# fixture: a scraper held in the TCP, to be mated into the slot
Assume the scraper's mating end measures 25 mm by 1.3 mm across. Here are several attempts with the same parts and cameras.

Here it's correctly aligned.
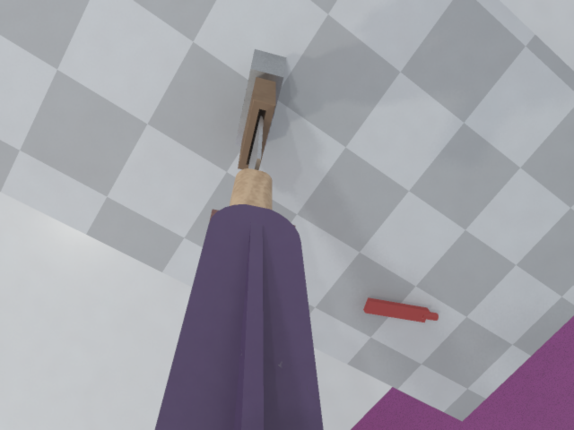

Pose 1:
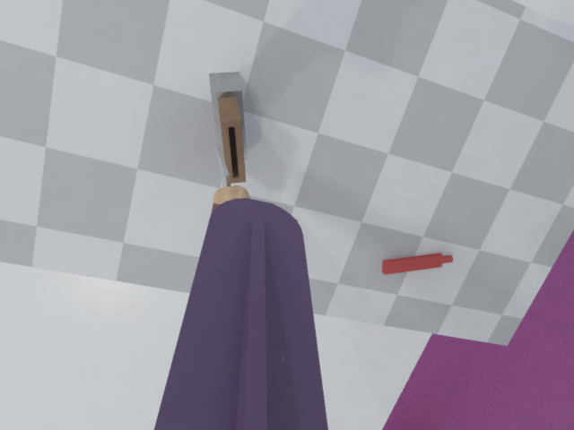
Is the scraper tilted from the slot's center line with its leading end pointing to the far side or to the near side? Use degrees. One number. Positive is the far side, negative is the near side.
+9

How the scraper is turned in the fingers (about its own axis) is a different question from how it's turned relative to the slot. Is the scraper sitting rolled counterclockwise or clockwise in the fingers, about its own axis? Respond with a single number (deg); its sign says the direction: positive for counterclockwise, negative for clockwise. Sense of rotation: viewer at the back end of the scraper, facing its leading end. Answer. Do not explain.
+16
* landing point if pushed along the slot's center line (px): x=219, y=154

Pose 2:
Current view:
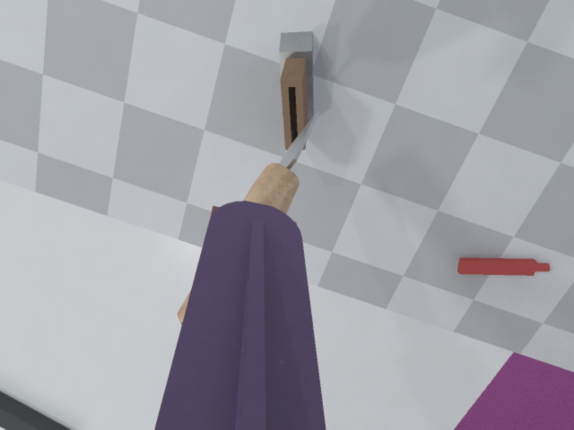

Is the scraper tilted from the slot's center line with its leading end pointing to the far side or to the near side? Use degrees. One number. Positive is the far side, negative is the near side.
-3

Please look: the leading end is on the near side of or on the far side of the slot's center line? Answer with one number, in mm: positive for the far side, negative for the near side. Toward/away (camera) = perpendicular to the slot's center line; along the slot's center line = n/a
-0.8

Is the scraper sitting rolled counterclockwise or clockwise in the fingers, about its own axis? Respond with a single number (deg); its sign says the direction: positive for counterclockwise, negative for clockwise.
-18
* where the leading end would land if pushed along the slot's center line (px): x=305, y=116

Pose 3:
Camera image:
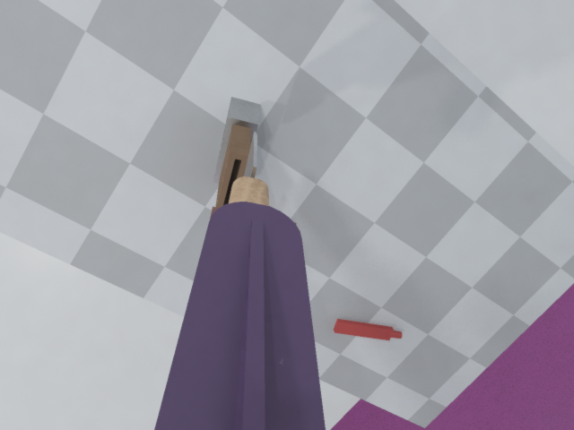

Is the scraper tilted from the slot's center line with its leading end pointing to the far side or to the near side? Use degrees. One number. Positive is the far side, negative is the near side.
+6

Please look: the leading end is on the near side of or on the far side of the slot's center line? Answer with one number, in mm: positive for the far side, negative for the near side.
-17.2

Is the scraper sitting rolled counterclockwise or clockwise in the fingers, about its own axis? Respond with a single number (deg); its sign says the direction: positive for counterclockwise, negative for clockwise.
0
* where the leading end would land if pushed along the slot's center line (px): x=249, y=152

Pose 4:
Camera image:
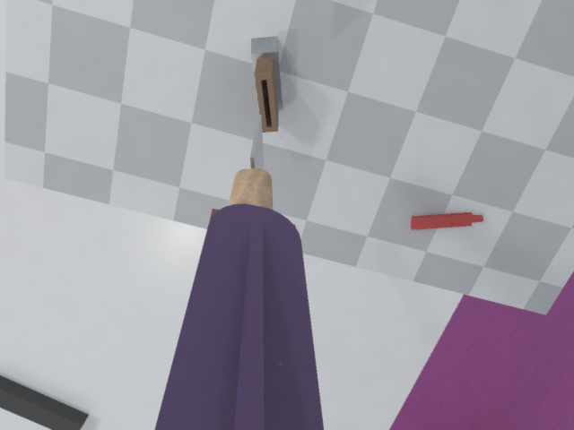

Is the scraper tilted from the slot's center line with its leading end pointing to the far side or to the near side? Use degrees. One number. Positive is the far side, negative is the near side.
0

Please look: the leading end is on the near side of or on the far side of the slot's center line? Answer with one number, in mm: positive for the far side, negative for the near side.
-7.2

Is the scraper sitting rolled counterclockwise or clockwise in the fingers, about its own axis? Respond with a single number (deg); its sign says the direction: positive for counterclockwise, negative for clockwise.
+16
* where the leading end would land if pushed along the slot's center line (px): x=265, y=91

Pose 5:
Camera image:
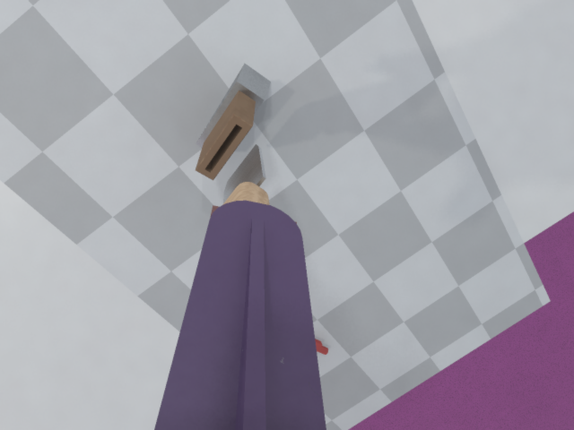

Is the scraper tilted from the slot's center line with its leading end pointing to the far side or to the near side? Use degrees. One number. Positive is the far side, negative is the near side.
+9

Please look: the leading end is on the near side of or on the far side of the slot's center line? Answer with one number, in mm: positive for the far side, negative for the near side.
+3.9

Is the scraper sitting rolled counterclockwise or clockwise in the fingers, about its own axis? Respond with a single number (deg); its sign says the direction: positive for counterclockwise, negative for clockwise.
-24
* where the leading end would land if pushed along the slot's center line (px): x=242, y=161

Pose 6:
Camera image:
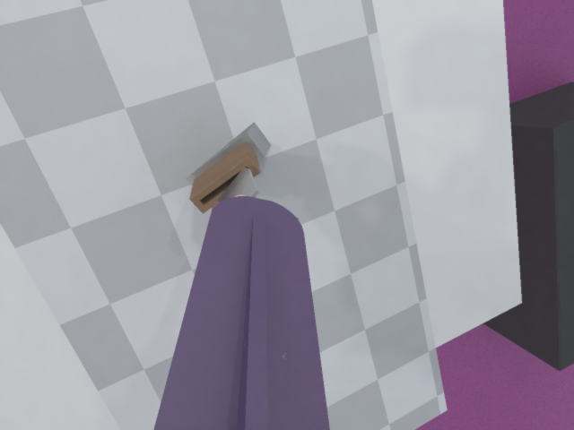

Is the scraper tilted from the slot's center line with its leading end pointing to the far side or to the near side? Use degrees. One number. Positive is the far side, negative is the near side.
+3

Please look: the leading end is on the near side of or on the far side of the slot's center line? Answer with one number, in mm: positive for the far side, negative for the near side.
-0.5

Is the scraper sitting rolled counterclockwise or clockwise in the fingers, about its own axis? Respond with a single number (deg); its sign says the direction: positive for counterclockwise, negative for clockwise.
-28
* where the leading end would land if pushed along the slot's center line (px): x=229, y=185
